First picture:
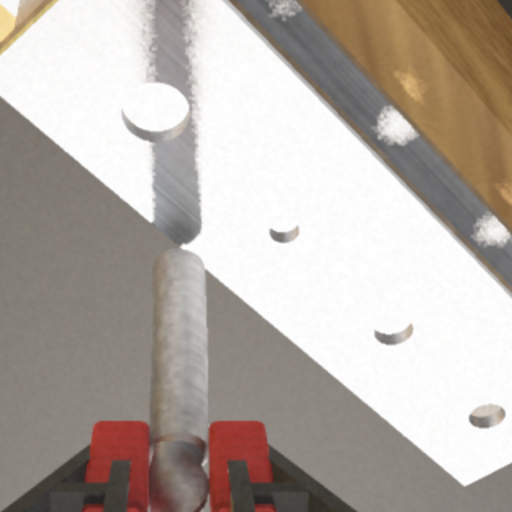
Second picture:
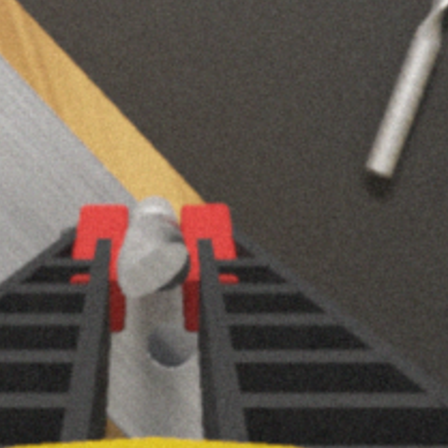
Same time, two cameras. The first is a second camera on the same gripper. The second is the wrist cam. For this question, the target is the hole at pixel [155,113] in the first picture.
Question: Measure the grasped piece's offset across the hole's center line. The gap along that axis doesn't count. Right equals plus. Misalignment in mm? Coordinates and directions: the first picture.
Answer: 3.4 mm
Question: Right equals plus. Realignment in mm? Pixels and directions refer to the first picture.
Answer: -3.4 mm
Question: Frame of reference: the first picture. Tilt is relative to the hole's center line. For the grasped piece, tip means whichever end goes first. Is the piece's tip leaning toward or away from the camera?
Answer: It's leaning away from the camera.
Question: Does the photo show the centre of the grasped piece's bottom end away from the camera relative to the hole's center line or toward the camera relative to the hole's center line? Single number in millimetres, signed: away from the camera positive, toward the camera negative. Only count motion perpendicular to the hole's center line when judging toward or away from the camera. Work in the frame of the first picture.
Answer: 21.6
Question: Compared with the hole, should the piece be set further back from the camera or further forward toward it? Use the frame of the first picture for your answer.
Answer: Further forward
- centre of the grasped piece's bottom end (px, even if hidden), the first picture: (179, 266)
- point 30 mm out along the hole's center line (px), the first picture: (150, 274)
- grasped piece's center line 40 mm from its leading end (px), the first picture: (179, 491)
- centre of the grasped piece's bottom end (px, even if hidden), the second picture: (154, 217)
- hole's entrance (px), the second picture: (171, 345)
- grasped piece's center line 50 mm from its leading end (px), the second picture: (154, 243)
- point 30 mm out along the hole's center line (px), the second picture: (176, 377)
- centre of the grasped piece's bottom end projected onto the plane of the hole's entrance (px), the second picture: (154, 216)
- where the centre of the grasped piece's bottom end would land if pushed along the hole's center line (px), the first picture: (179, 252)
